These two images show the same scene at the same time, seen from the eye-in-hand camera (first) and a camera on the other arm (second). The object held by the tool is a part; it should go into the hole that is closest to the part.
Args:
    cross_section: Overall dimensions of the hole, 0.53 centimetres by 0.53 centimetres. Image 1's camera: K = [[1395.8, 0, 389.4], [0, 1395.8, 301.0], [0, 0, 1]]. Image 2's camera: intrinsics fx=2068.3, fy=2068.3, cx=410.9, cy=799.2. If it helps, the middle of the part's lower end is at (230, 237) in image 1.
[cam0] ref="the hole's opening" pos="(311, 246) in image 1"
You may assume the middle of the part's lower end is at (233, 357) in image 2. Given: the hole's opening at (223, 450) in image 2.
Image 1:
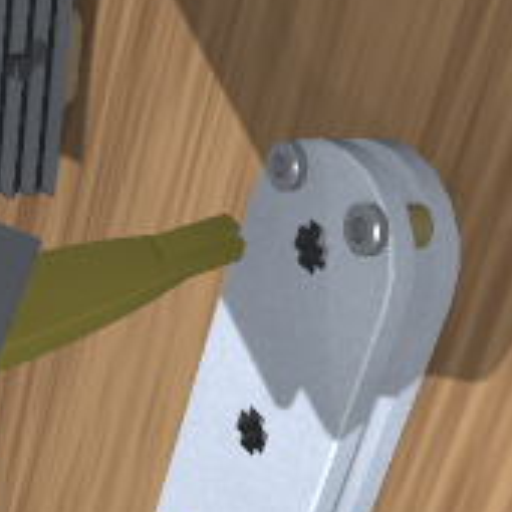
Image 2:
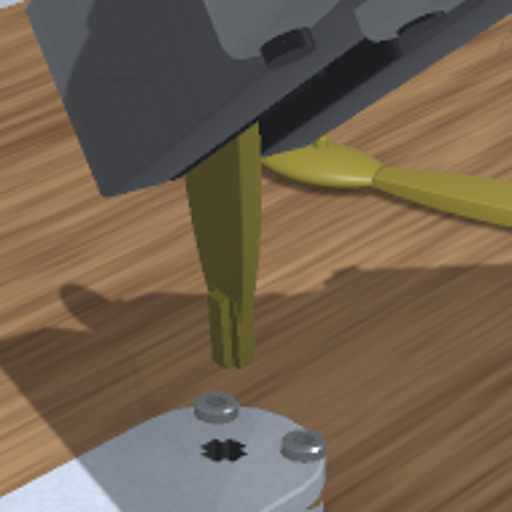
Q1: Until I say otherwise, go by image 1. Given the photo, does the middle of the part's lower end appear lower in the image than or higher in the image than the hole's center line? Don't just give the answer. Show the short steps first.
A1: Tip at (230, 237), hole at (311, 246)
Gap along the axis ≈ 11.8 mm
Pushed straight in, it lands at (316, 230)
Its miss has a component of 15.7 px up in the image
Scale that way ≈ 9.15 px/mm
Offset = 15.7 / 9.15 = 1.7 mm
Answer: Higher
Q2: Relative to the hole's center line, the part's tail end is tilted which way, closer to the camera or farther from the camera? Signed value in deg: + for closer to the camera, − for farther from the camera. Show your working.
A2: If it were straight, the part would be seen about 53° from end-on
It's seen about 55° from end-on
Its tail end leans 55 - 53 = 2° farther from the camera, so its tip points closer to the camera
Answer: -2
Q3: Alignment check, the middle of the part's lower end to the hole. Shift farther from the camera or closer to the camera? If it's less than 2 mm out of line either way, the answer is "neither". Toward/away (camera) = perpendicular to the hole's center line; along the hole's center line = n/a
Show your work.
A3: Image 1: tip at (230, 237), hole at (311, 246)
Image 2: tip at (233, 357), hole at (223, 450)
Let g be the gap along the axis, d the offset away from image 1's camera, and s the offset downward in image 1
s ≈ -1.7 mm
In image 1 it looks 8.3 mm out along the axis: 0.76 g + 0.65 d = 8.3
In image 2 it looks 1.3 mm across the axis (right is positive): -0.99 d - 0.15 s = 1.3
Solving: g = 11.8 mm, d = -1.1 mm
Answer: neither
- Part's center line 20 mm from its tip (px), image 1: (64, 292)
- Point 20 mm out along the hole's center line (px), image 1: (159, 259)
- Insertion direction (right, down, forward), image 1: [0.72, -0.09, 0.69]
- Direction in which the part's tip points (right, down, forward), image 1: [0.70, -0.29, 0.65]
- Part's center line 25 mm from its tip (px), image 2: (222, 176)
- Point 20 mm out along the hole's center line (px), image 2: (223, 299)
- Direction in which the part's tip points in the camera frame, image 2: [-0.01, 0.63, 0.77]
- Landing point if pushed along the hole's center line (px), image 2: (234, 444)
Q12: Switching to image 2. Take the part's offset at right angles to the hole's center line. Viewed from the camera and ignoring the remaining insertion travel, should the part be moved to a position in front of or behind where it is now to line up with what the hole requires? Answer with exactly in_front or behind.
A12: in_front
